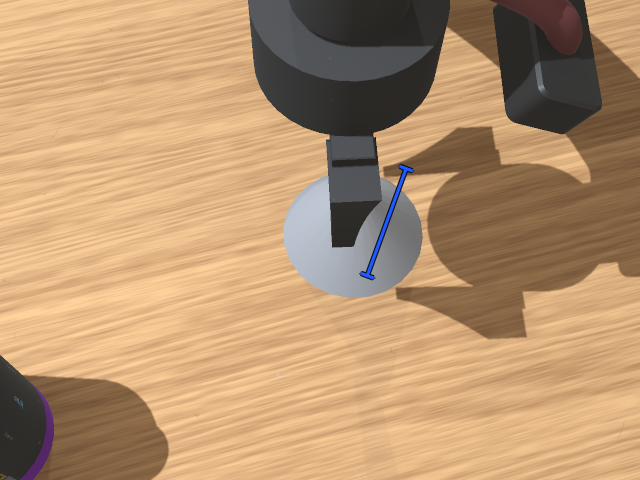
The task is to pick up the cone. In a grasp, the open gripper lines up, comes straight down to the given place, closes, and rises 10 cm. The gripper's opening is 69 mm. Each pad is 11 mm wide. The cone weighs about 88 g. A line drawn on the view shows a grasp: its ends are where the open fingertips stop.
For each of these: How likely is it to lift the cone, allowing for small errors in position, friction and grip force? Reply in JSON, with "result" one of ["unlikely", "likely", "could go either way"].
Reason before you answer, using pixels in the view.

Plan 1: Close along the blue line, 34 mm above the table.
Open fingertips: [367, 275] and [406, 168]
Way in: clear.
The fingers overlap it by 4 mm from their tips.
They only catch its edge, so the first finger pushes it aside.
Answer: {"result": "unlikely"}
